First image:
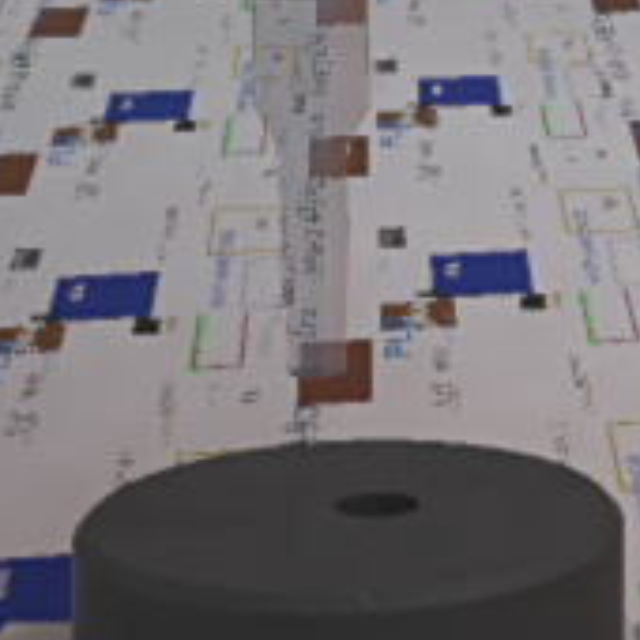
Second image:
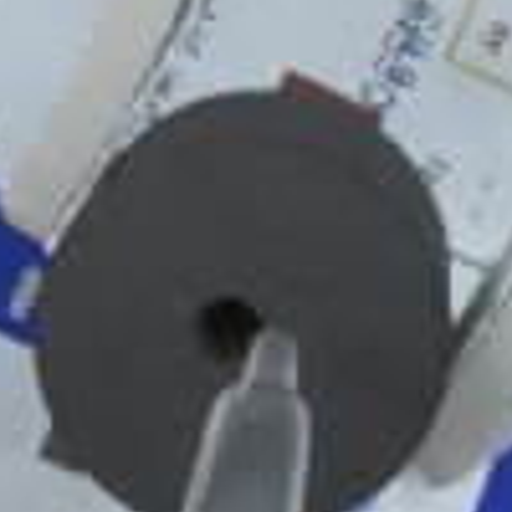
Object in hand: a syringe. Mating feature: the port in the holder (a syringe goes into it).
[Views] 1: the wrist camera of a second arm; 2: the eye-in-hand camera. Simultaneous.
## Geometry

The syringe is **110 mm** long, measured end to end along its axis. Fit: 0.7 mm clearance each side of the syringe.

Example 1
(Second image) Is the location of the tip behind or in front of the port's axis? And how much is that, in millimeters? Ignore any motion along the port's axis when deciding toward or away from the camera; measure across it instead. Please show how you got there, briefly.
The second image: tip at [275, 352], port at [228, 329]
The first image: tip at [317, 372], port at [377, 504]
Let g be the gap along the axis, d the offset away from the second image's camera, and s the offset to the right in the second image
s ≈ 5.3 mm
In the second image it looks 0.7 mm out along the axis: 0.31 g + 0.95 d - 0.04 s = 0.7
In the first image it looks 10.4 mm out along the axis: 0.96 g + 0.28 d - 0.04 s = 10.4
Solving: g = 11.9 mm, d = -2.9 mm
Final answer: In front, 2.9 mm
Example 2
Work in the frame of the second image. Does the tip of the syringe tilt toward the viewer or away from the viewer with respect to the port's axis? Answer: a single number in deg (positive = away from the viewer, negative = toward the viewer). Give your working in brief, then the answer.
If it were straight, the syringe would be seen about 18° from end-on
It's seen about 19° from end-on
Its back end leans 19 - 18 = 1° away from the viewer, so its tip points toward the viewer
Final answer: -1
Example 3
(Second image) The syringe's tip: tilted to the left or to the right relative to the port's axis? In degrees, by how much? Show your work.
Tip at [275, 352]
30 mm back along its center line: [252, 465]
If it were straight, that would be at [246, 461]
The difference has a component of 6.1 px to the right
At about 11.54 px/mm, that's 6.1 / 11.54 = 0.5 mm
Its back end leans asin(0.5 / 30) = 1° that way, so its tip points to the left
Final answer: Left, 1°
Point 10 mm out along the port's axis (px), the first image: [377, 385]
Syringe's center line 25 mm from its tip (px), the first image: [311, 61]
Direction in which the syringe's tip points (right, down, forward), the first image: [0.02, 1.00, 0.01]
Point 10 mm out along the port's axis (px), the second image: [218, 359]
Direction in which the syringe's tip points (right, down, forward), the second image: [-0.04, -0.11, 0.99]
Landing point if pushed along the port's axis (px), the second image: [284, 316]
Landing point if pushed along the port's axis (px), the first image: [317, 520]
